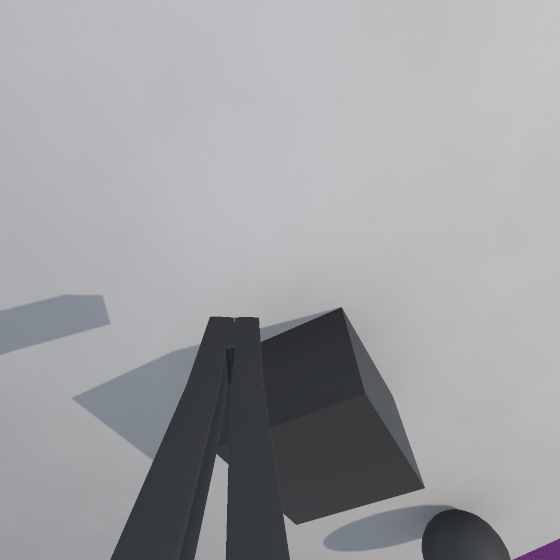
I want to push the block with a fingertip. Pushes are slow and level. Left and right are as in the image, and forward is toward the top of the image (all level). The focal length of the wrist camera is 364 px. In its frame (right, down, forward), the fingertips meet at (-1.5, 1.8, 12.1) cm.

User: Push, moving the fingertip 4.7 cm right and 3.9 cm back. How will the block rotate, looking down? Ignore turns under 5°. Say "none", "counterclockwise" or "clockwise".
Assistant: clockwise

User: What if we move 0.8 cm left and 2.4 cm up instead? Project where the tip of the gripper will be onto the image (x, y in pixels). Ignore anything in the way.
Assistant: (199, 395)

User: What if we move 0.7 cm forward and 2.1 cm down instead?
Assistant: (238, 282)

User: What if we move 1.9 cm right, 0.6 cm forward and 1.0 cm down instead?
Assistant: (291, 304)

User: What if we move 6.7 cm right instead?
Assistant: (434, 332)

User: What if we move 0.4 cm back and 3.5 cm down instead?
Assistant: (242, 286)

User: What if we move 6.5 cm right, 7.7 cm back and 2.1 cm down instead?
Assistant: (379, 423)
